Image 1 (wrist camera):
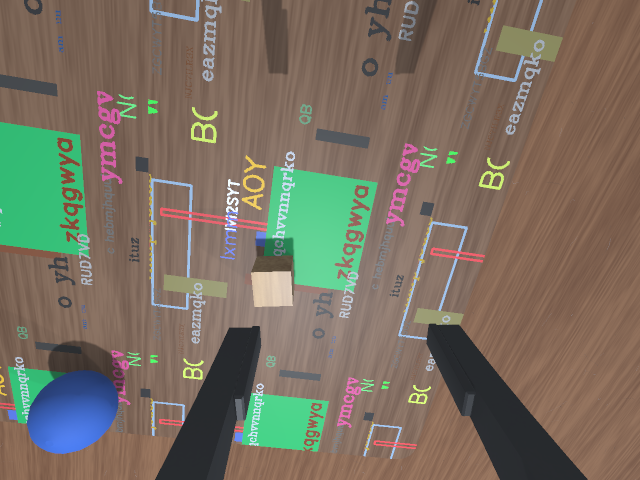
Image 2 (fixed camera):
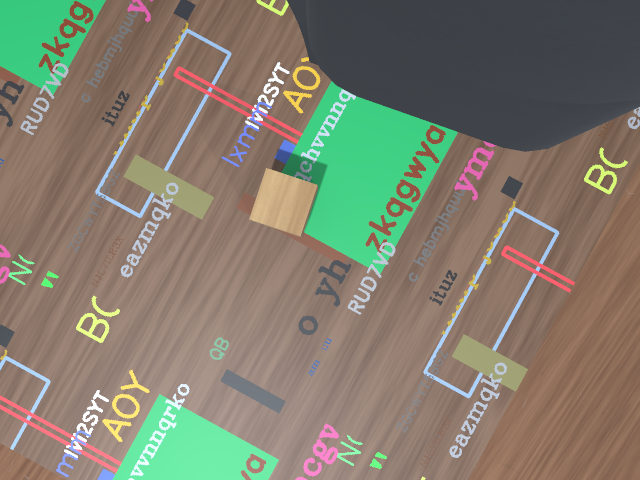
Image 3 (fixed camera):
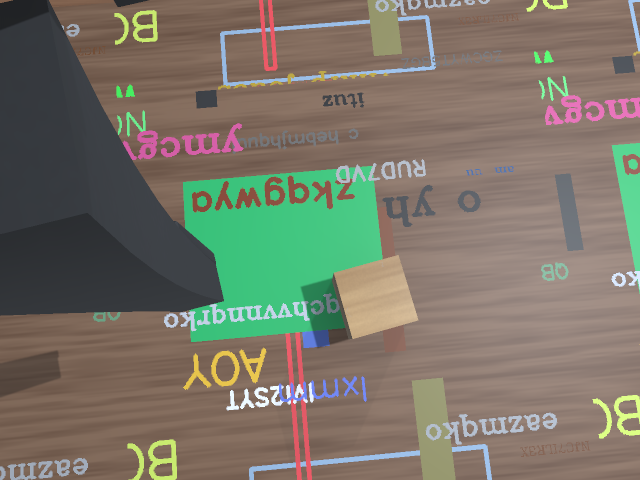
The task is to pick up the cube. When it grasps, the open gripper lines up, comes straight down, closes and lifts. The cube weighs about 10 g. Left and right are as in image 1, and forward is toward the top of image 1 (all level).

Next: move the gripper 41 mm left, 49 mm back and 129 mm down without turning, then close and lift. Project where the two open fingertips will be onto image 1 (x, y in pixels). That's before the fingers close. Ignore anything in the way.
(232, 283) and (306, 283)

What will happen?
It's held firmly, and lifts cleanly.
